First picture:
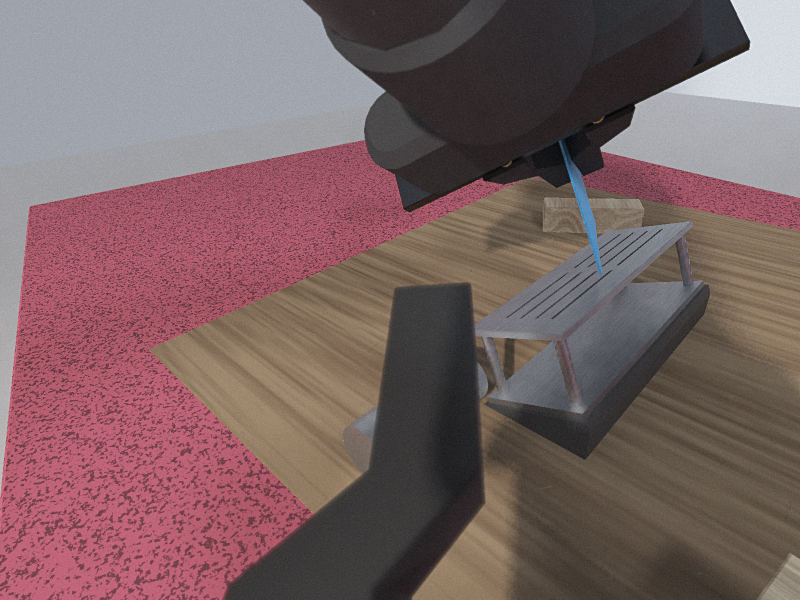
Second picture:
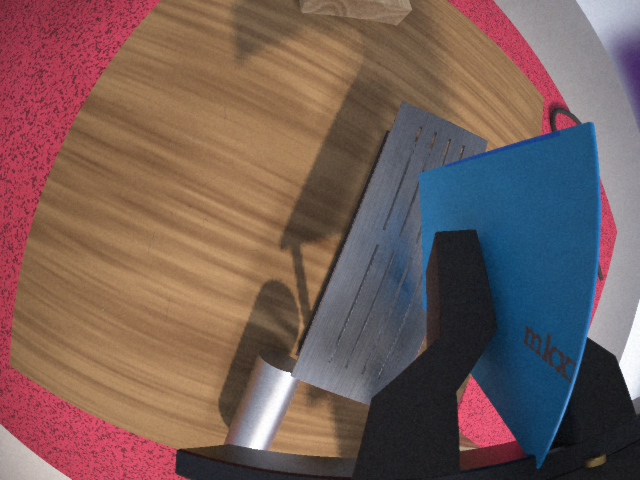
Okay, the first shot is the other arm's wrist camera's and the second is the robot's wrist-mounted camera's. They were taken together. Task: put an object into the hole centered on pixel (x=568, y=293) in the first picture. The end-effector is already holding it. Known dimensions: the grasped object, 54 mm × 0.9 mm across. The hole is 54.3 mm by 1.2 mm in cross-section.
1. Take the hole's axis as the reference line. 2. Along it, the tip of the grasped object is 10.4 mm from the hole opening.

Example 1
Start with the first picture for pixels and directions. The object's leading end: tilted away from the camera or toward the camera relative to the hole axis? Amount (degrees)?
away, 13°
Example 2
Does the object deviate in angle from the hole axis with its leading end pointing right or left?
right
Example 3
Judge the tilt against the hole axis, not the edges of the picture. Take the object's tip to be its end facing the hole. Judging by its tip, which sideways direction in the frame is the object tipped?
Right
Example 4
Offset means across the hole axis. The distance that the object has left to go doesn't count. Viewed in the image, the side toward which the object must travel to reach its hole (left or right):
Left
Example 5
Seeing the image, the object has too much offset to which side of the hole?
The right
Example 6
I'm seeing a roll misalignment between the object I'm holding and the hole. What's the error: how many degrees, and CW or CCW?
27° CCW
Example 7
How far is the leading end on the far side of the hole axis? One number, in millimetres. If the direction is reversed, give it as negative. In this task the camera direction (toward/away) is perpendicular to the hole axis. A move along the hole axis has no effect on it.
28
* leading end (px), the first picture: (597, 246)
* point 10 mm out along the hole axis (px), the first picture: (563, 272)
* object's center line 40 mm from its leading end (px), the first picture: (574, 171)
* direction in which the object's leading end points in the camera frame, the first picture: [0.42, 0.80, 0.42]
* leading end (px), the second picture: (422, 242)
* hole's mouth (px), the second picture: (387, 317)
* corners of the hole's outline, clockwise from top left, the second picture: (408, 259), (411, 260), (364, 372), (361, 371)
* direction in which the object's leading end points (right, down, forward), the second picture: [0.04, -0.14, 0.99]
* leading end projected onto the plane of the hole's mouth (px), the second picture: (415, 245)
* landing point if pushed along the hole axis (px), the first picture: (602, 266)
